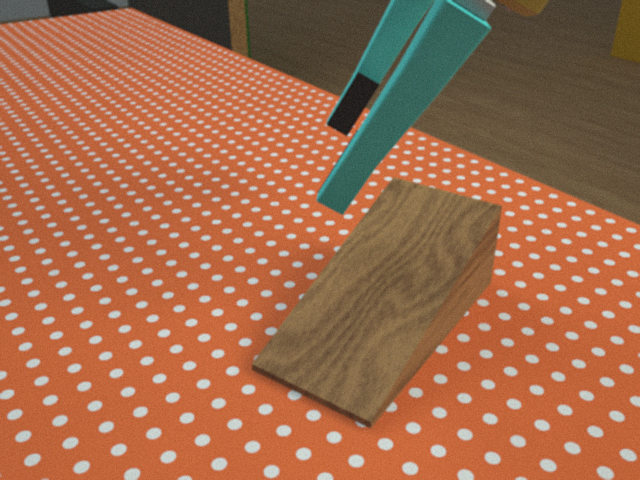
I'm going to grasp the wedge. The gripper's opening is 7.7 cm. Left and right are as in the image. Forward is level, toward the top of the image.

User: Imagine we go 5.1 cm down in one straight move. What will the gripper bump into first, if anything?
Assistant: The wedge
